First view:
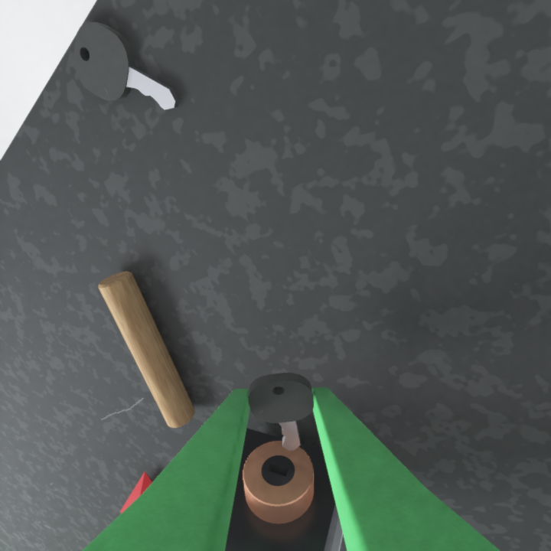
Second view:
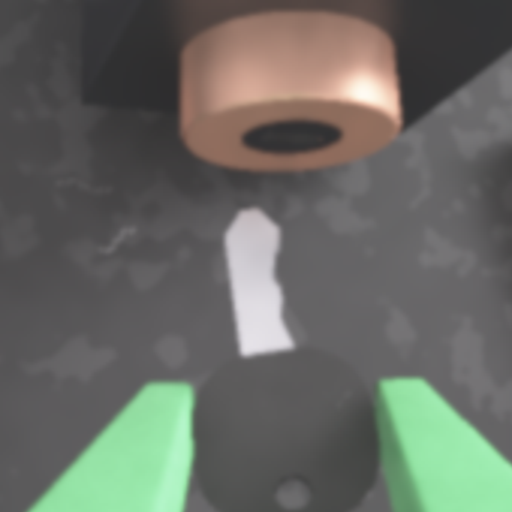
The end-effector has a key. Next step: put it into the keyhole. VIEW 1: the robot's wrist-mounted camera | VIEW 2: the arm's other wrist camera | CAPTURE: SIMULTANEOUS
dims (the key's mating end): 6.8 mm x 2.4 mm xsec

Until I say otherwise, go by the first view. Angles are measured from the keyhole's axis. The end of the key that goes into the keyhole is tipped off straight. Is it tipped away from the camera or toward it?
away

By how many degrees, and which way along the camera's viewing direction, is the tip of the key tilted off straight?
7° away from the camera

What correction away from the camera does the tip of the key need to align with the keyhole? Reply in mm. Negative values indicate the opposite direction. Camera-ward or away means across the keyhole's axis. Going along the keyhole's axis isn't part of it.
-2.8

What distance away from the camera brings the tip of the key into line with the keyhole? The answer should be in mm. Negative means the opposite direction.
-2.8

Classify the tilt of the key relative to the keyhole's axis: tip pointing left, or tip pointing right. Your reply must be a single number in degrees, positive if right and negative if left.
6

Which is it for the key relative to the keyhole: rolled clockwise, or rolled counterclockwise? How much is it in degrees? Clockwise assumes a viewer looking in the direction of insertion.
counterclockwise, 21°

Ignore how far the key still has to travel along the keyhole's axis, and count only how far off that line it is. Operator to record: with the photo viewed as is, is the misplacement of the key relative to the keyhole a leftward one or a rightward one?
Rightward

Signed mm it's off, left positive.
-5.7 mm

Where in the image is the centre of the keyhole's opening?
(278, 470)

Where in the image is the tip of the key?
(291, 447)

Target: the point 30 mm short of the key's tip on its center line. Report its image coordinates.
(280, 396)

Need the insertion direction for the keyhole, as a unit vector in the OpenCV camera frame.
[0.05, 0.89, 0.46]

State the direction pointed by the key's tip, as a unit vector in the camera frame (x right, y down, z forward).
[0.15, 0.81, 0.56]

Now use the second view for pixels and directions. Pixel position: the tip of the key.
(249, 214)

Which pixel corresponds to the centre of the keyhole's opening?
(291, 137)

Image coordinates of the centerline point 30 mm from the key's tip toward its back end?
(286, 450)

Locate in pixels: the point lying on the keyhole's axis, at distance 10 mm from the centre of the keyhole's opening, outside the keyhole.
(296, 215)

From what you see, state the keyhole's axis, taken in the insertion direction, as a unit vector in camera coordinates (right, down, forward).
[-0.05, -0.91, 0.41]

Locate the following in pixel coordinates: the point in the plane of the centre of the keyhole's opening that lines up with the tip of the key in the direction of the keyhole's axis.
(247, 147)

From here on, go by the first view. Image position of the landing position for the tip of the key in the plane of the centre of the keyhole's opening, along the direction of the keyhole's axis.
(292, 462)

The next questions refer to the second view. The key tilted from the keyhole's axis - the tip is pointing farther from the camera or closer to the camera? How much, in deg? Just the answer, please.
farther, 7°

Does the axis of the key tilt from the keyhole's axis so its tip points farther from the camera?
yes

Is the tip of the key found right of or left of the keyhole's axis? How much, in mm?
left, 5.6 mm

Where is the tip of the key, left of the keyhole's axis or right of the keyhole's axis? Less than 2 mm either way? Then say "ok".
left
